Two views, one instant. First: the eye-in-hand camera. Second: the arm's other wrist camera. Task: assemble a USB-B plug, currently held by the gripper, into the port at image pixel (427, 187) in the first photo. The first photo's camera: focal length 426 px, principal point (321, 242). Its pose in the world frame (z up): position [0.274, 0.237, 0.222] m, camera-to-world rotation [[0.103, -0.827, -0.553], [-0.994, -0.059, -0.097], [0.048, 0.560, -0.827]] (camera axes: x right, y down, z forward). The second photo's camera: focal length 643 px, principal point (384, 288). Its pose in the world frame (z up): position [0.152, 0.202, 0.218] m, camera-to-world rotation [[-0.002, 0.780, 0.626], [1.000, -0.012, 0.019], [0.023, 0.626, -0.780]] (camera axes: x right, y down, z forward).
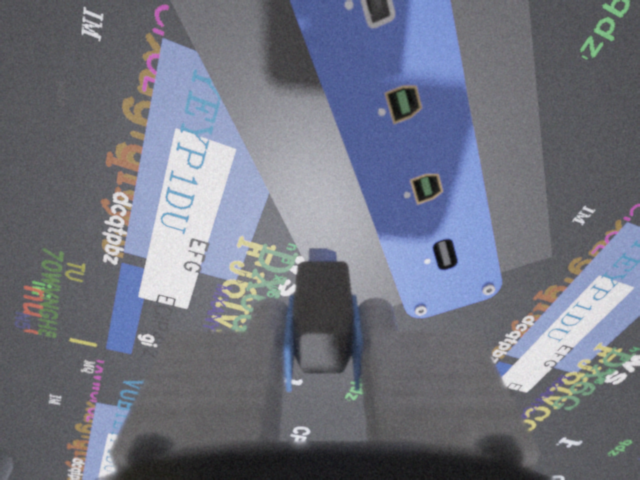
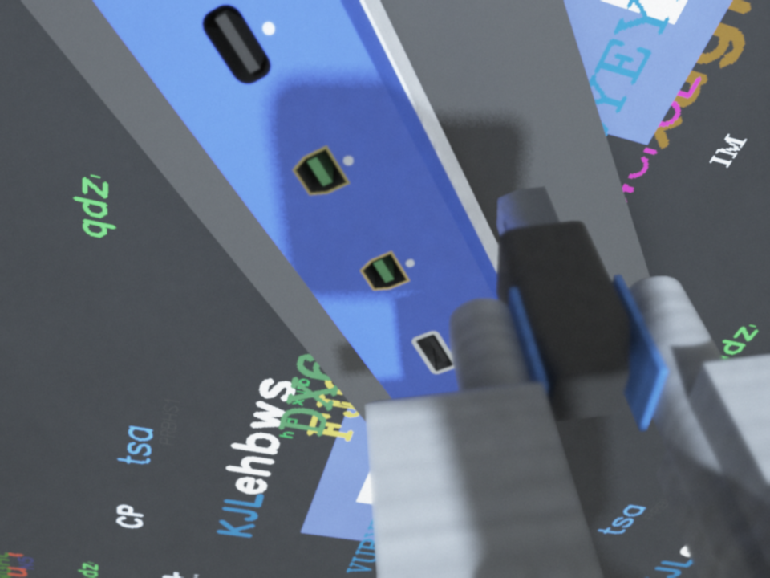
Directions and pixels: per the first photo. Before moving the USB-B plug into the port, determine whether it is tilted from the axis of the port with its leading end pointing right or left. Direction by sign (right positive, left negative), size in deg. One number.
0
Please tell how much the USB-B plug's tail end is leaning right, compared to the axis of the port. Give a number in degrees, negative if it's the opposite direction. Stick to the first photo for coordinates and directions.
0
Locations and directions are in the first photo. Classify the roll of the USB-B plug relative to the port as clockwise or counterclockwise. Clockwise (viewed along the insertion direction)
clockwise
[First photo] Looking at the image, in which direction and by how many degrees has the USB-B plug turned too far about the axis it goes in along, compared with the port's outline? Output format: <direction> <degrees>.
clockwise 21
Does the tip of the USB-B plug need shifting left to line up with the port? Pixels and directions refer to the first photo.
no
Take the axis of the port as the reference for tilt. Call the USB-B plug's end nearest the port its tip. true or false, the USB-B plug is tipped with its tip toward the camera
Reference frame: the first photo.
false
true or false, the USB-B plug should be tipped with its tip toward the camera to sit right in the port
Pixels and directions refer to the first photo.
true
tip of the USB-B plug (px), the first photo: (322, 260)
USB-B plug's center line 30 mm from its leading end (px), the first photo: (323, 332)
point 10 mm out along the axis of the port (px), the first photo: (435, 202)
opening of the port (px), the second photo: (319, 173)
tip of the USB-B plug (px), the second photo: (519, 208)
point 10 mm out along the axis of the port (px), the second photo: (316, 199)
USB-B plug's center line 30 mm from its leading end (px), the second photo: (573, 354)
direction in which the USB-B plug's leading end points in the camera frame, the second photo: [-0.08, -0.71, 0.70]
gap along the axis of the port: 30 mm
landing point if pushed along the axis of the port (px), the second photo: (491, 128)
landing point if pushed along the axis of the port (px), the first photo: (318, 206)
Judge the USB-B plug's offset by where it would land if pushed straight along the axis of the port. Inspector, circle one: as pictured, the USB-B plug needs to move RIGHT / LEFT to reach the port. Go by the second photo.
Left
